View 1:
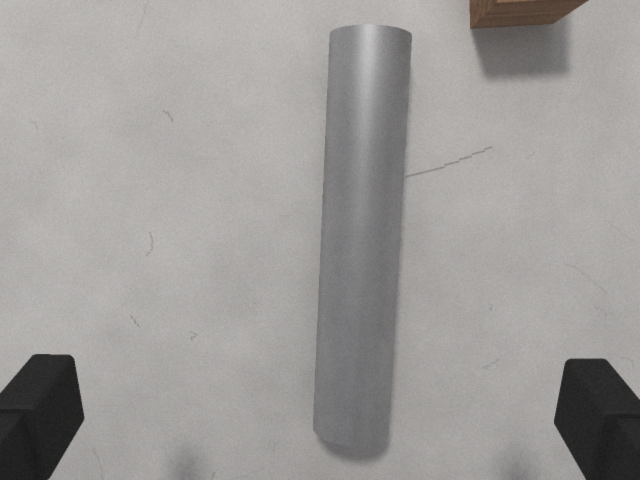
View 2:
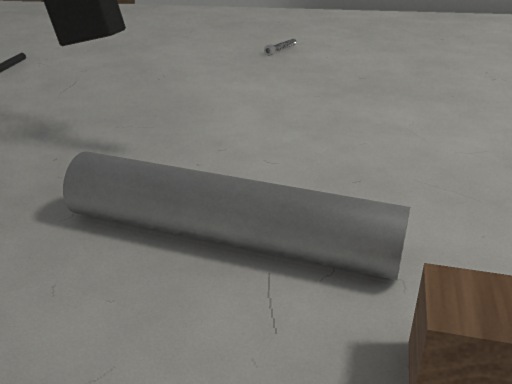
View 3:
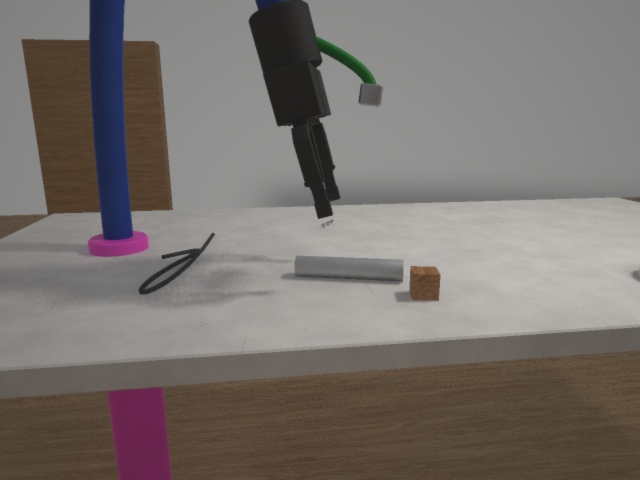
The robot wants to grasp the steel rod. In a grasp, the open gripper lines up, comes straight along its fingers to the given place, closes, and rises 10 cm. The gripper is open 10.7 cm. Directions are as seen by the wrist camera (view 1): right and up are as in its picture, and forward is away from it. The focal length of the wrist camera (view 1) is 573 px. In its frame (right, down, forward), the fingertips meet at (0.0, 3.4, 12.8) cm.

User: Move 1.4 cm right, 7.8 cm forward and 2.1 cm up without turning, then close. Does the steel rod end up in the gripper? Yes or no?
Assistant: Yes

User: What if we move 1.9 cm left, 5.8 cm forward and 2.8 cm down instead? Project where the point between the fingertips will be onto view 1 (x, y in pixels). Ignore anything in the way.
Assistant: (260, 429)

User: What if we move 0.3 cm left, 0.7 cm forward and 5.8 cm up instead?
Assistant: (308, 136)

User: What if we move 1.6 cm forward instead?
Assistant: (319, 373)

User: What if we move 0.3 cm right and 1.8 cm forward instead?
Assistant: (330, 371)

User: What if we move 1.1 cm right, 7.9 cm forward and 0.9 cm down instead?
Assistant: (350, 357)

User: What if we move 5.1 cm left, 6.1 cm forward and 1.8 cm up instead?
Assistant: (164, 286)
